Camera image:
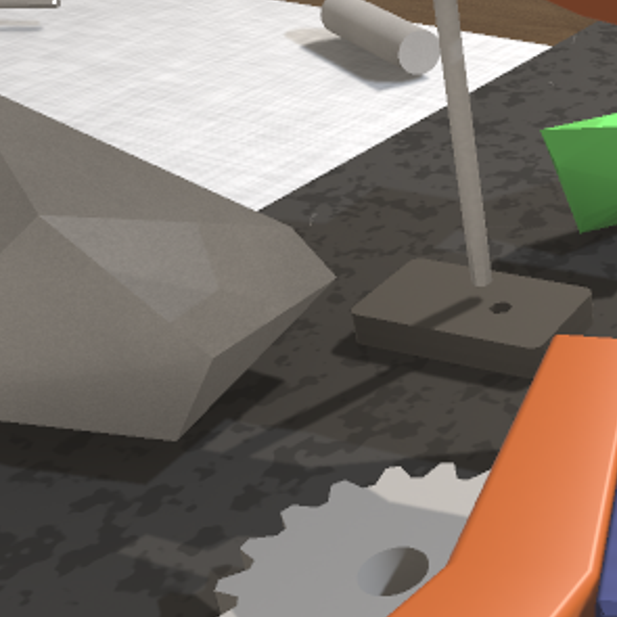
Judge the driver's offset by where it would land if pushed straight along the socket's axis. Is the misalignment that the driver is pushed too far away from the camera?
Yes

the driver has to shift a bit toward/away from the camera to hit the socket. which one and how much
toward, 6.0 mm

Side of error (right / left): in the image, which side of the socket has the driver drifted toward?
Left

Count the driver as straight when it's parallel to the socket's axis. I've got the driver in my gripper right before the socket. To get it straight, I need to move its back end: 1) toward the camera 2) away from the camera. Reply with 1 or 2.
2

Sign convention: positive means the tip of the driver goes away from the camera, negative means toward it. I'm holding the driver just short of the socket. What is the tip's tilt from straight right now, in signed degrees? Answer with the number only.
2
